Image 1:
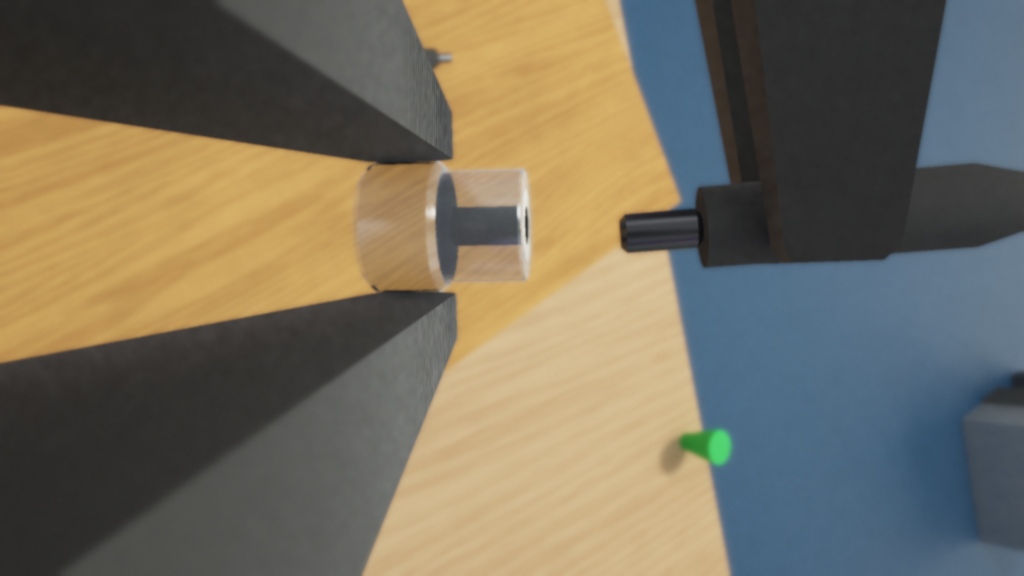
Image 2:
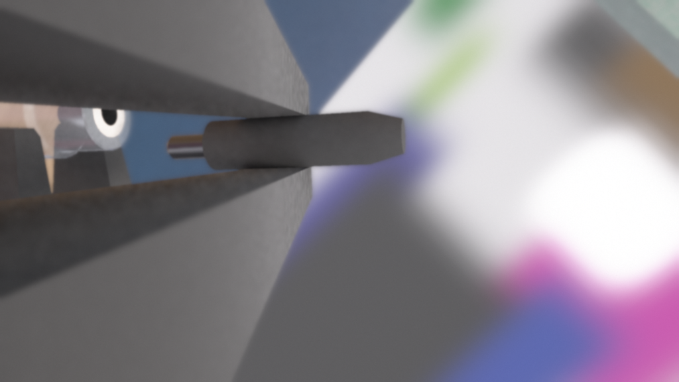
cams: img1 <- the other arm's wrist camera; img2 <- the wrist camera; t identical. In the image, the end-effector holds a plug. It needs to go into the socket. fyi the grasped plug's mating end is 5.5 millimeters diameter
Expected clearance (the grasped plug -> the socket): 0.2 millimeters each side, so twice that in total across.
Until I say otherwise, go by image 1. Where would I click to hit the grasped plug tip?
(619, 234)

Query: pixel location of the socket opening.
(526, 225)

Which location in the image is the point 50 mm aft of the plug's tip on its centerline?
(1007, 202)

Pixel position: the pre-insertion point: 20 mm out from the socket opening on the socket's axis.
(661, 222)

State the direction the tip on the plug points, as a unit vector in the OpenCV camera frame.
[-0.99, 0.07, 0.10]

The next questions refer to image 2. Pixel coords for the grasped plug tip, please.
(171, 147)

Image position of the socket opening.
(109, 112)

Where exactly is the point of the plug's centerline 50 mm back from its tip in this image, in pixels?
(389, 136)

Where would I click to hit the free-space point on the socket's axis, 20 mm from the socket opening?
(190, 109)

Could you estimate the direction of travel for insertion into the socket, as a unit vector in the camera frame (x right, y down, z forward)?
[-0.98, 0.01, 0.18]

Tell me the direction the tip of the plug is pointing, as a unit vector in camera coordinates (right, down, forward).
[-0.97, 0.02, 0.25]

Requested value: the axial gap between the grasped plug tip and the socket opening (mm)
13.7 mm

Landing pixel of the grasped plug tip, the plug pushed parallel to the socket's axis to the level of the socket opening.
(117, 149)

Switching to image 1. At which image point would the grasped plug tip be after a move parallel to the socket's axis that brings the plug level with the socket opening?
(520, 236)

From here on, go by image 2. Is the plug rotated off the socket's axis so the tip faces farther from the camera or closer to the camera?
Farther

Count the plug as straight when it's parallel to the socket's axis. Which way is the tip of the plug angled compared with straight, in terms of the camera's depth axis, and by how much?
Away from the camera, 4°

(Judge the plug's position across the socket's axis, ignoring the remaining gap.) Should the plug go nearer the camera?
Yes

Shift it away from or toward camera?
Toward

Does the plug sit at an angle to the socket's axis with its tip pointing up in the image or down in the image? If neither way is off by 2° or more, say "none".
none

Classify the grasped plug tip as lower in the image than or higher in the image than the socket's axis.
Lower

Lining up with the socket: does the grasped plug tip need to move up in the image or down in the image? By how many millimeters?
Up, 8.4 mm

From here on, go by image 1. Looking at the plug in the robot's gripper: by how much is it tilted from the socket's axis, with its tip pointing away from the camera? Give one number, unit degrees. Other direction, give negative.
-1

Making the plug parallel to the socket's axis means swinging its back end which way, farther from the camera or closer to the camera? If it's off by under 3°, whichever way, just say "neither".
neither
